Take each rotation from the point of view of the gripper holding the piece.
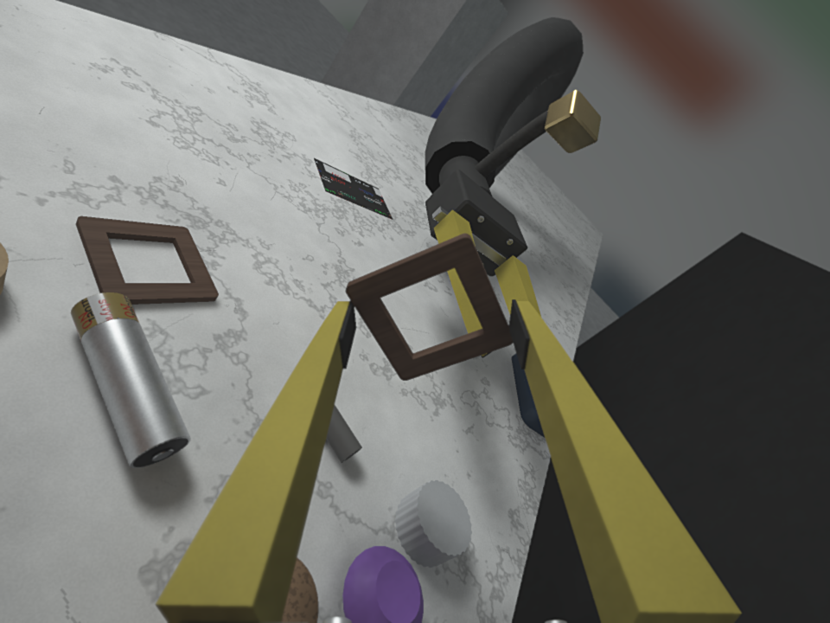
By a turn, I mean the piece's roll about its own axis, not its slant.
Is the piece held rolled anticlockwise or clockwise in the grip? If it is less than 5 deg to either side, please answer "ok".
anticlockwise
